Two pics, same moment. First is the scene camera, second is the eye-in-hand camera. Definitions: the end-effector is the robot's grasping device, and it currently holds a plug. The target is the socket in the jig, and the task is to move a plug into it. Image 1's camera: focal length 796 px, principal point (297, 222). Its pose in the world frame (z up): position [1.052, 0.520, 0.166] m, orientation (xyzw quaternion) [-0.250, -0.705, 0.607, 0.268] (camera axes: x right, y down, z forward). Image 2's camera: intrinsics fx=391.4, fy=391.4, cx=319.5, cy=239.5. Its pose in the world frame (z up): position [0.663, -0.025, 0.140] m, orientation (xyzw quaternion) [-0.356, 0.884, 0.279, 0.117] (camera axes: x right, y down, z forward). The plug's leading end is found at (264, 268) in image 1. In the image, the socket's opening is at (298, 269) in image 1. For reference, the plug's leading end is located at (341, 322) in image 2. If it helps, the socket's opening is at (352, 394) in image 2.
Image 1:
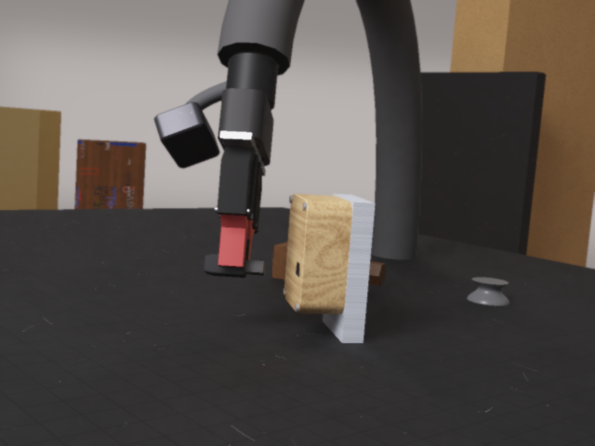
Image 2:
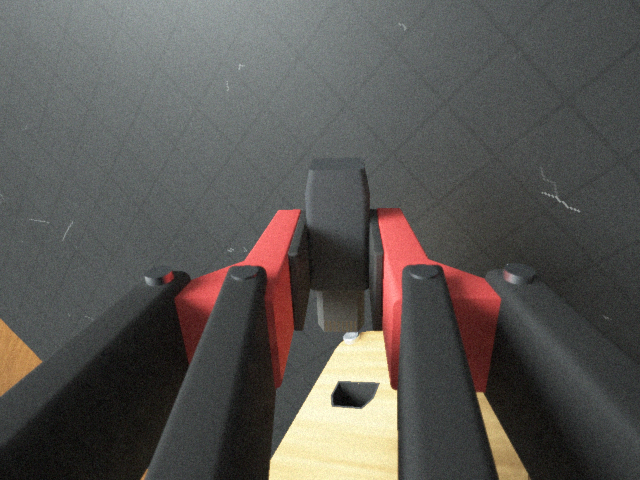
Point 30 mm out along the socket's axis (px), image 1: (260, 267)
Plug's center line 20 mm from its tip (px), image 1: (239, 266)
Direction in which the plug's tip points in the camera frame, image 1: [0.99, 0.06, -0.09]
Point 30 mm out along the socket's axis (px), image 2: (322, 314)
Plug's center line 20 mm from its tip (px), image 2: (339, 261)
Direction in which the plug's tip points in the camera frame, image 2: [0.04, 0.91, 0.40]
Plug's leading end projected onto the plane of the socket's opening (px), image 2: (366, 392)
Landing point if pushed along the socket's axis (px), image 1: (296, 269)

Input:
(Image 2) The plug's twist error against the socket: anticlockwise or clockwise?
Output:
The twist error is anticlockwise.

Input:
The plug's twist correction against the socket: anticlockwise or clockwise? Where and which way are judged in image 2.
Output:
The twist correction is clockwise.

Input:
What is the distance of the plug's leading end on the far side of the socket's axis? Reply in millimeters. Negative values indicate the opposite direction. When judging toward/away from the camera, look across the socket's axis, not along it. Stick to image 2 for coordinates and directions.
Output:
-1.7

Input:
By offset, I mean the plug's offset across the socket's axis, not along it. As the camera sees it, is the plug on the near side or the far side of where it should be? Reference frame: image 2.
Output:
the near side

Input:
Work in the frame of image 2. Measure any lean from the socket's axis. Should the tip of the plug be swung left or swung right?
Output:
It should be swung right.

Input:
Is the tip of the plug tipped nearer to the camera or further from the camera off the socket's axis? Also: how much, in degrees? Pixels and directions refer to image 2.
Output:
8° further

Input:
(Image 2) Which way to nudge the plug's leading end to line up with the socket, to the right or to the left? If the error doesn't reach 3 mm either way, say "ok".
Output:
Left
